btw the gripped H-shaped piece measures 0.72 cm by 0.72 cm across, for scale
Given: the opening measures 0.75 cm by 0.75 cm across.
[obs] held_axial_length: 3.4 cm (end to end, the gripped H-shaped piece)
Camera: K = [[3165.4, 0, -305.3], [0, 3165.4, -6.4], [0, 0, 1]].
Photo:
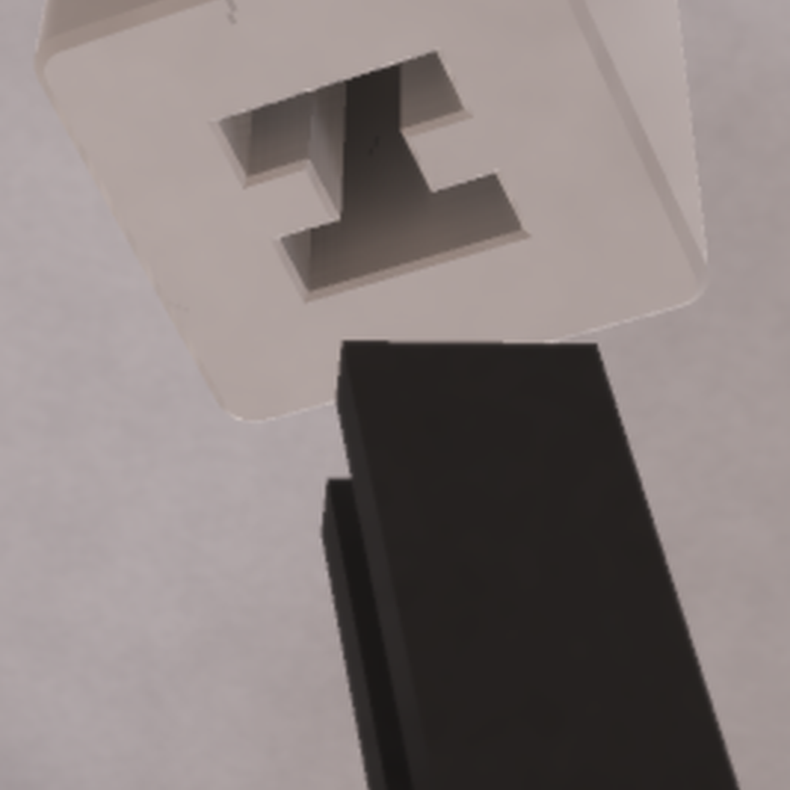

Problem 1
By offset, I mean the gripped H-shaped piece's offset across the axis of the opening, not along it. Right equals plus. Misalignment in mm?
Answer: 2.6 mm
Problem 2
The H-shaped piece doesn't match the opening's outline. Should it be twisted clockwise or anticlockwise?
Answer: anticlockwise
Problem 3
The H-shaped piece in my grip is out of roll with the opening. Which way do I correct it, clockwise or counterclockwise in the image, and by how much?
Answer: Counterclockwise, by 28°.
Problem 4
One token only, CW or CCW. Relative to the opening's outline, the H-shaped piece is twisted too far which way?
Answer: CW
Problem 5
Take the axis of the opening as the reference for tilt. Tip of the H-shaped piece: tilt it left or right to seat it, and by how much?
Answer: Right by 9°
